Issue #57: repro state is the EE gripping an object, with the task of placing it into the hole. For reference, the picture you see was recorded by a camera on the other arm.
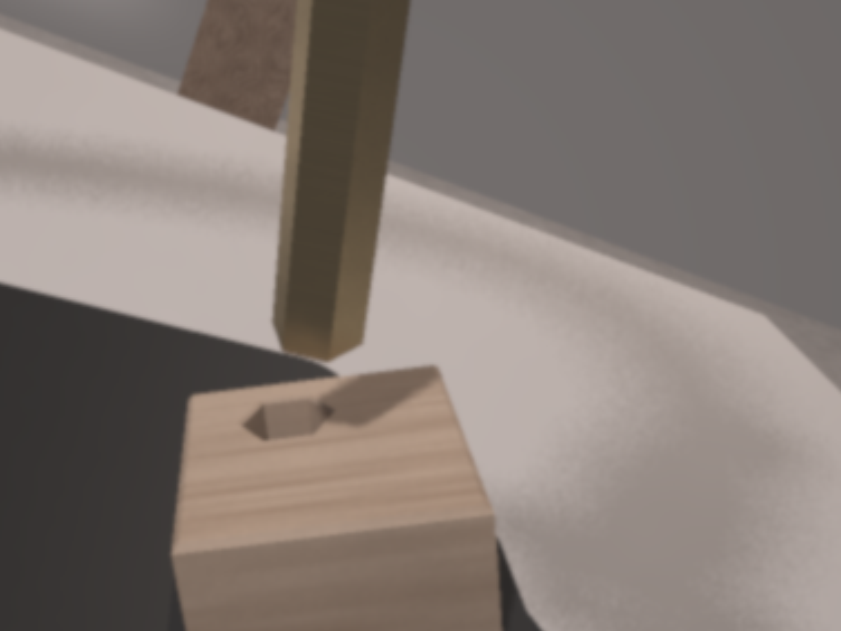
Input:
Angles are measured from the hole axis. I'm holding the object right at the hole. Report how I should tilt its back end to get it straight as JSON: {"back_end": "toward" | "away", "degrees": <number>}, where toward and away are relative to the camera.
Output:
{"back_end": "away", "degrees": 13}
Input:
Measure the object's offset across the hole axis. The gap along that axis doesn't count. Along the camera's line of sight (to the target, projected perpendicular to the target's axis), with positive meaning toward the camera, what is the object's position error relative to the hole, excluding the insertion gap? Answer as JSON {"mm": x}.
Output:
{"mm": 7.2}
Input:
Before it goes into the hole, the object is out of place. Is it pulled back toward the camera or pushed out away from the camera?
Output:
Pulled back
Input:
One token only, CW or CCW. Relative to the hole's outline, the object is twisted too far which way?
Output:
CW
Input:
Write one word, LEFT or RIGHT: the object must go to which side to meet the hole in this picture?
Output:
LEFT
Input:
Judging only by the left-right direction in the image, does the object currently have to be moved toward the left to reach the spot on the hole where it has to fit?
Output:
Yes
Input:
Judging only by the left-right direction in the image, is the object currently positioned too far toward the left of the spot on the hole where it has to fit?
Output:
No
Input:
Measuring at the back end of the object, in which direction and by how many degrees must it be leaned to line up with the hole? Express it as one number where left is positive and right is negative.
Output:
+10°
